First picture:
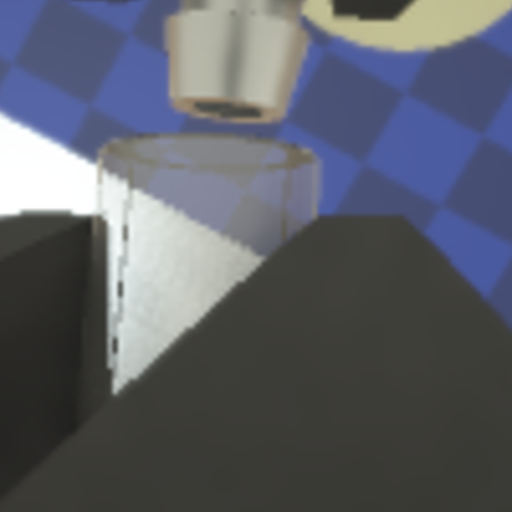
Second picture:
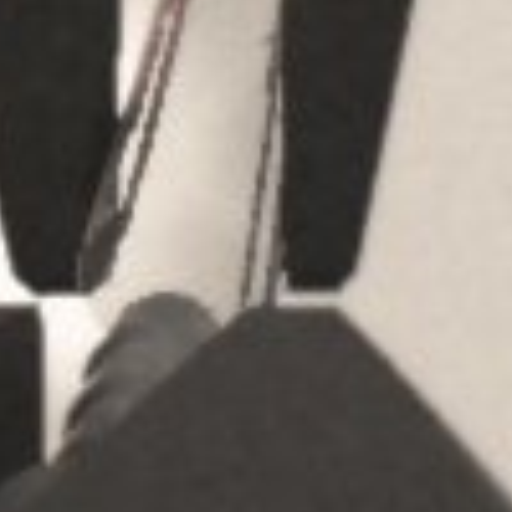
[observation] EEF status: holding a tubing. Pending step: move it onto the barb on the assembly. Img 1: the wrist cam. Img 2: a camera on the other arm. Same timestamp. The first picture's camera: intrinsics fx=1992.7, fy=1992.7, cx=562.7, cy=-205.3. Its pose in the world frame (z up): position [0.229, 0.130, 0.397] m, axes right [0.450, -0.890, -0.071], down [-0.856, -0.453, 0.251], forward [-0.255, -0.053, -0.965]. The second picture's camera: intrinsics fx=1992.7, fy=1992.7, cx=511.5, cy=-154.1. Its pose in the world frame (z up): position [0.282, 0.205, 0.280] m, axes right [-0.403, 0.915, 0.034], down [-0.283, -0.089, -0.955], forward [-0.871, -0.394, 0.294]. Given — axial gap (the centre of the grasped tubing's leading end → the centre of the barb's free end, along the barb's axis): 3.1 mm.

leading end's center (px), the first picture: (211, 153)
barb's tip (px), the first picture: (228, 110)
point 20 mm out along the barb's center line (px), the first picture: (181, 455)
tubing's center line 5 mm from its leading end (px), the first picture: (204, 238)
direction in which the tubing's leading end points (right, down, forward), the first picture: [0.01, -0.93, 0.36]
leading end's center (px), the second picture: (178, 279)
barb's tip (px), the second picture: (169, 340)
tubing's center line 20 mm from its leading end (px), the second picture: (207, 136)
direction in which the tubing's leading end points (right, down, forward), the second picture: [0.05, 0.32, -0.95]
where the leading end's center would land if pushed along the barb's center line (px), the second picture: (170, 305)
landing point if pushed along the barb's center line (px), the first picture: (218, 101)

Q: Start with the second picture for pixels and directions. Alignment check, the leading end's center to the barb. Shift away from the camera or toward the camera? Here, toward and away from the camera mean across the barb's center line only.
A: away

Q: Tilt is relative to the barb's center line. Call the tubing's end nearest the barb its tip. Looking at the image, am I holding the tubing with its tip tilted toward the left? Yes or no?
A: No

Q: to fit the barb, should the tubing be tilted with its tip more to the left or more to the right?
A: left
